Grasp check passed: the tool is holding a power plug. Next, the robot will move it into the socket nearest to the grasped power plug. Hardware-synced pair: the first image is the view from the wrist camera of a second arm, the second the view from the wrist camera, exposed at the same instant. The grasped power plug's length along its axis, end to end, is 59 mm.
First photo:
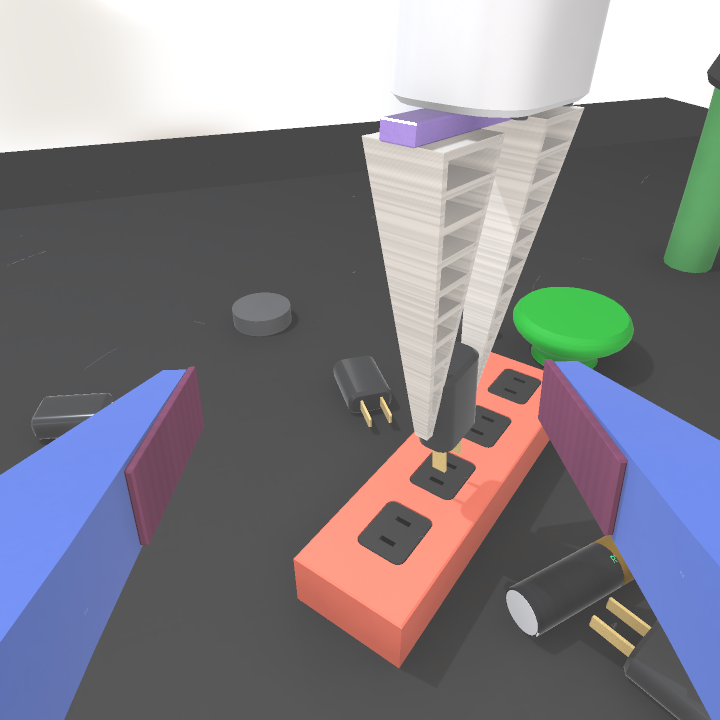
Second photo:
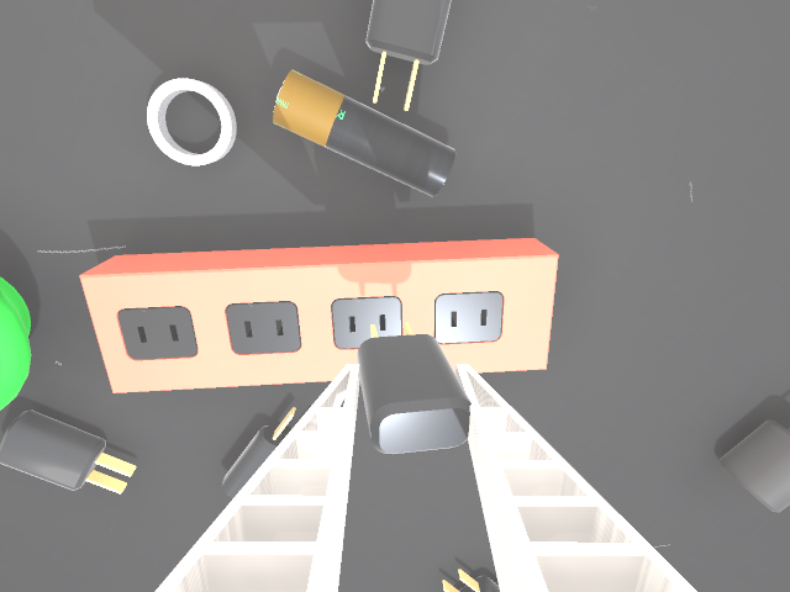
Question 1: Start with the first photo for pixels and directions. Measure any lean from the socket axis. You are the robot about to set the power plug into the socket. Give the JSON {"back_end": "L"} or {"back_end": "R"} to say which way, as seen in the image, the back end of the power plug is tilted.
{"back_end": "L"}

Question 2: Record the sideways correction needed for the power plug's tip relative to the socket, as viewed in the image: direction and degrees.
Left, 4°

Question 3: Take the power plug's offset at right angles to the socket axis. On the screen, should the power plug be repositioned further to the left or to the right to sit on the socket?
It should be repositioned further to the left.

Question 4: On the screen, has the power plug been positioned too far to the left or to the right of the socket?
It has been positioned too far to the right.

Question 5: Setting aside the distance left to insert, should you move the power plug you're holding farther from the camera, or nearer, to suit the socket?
Farther

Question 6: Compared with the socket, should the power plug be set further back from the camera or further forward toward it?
Further back

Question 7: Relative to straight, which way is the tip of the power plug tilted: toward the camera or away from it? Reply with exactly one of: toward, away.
away

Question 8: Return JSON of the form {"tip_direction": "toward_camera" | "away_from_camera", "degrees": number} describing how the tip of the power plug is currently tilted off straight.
{"tip_direction": "away_from_camera", "degrees": 5}
